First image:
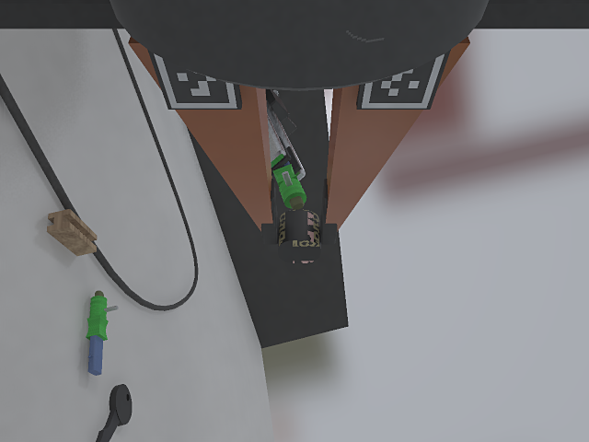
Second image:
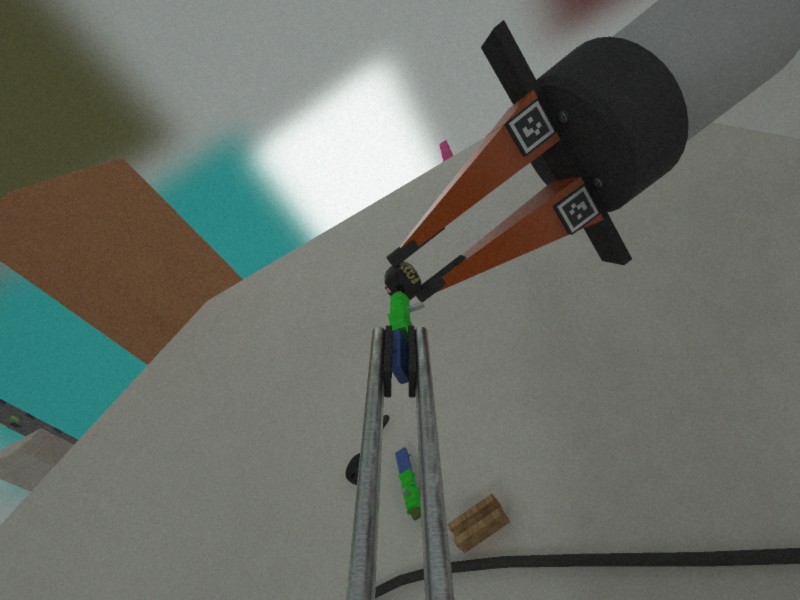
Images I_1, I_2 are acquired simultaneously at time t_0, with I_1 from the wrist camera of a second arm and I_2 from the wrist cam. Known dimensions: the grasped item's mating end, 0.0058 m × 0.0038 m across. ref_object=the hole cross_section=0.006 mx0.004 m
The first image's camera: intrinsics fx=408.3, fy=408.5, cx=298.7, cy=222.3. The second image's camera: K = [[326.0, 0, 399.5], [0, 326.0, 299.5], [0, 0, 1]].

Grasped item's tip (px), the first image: (298, 206)
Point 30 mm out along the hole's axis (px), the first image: (296, 172)

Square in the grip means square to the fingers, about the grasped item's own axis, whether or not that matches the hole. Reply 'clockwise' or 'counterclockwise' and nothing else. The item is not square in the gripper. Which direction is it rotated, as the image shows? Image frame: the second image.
counterclockwise

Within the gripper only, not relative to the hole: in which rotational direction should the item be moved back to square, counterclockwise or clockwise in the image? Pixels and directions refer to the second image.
Clockwise
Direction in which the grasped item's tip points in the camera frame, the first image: [0.25, 0.61, -0.76]
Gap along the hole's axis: 9.7 mm

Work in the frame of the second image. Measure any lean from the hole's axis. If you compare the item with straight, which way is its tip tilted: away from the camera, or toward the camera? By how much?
Toward the camera, 20 degrees

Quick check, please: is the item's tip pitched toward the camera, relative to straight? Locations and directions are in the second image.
Yes
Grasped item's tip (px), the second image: (400, 295)
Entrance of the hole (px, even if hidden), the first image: (296, 223)
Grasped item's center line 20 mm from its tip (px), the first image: (288, 182)

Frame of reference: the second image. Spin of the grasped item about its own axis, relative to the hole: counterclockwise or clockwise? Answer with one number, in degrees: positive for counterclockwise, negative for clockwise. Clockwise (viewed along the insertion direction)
-14
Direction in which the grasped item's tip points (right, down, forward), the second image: [0.00, -0.60, 0.80]
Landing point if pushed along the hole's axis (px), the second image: (399, 289)
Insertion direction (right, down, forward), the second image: [-0.05, -0.29, 0.96]
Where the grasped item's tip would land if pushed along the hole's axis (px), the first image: (298, 224)

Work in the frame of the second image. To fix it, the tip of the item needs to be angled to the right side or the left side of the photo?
It needs to be angled to the left side.

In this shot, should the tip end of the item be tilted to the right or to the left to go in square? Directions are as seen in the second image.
It should be tilted to the left.
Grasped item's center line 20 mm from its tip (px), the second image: (400, 323)
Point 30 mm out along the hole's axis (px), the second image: (404, 309)
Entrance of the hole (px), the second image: (401, 289)
